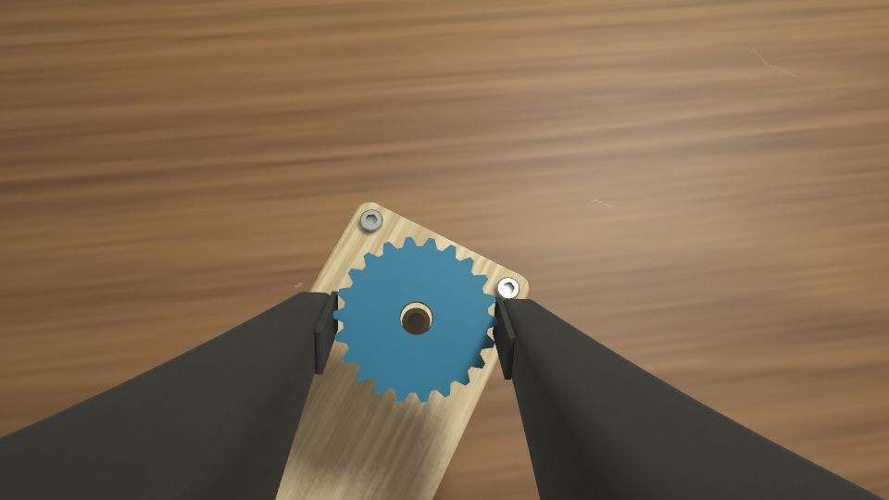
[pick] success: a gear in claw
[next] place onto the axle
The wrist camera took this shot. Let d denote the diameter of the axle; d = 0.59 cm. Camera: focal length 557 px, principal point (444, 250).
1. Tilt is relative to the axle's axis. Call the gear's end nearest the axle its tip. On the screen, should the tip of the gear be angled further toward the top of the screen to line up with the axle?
No
